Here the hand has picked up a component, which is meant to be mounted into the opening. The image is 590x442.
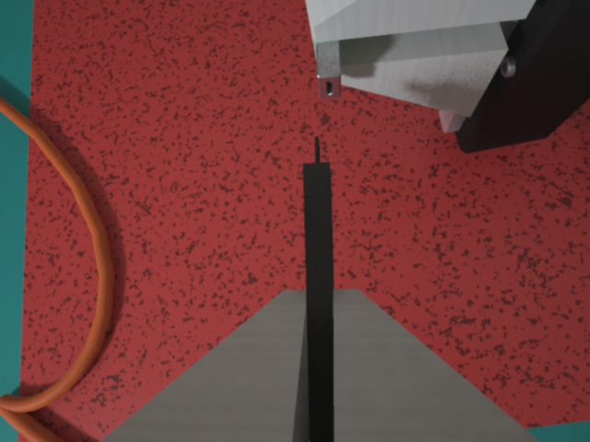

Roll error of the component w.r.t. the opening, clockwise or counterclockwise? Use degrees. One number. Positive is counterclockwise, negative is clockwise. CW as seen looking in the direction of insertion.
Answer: 0
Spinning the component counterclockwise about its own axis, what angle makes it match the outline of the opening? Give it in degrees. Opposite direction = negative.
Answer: 0
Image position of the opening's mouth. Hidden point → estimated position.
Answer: (329, 88)
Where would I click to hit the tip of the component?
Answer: (317, 140)
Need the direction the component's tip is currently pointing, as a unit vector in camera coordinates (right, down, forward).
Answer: [-0.01, -0.97, 0.25]
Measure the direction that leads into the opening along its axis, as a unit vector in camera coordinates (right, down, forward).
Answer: [-0.01, -0.97, 0.24]
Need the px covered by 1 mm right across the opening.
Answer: 4.5
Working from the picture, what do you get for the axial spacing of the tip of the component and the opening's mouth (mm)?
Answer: 12.5 mm
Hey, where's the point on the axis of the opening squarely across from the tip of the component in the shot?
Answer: (331, 139)
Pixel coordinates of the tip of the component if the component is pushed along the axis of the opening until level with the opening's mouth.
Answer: (315, 89)
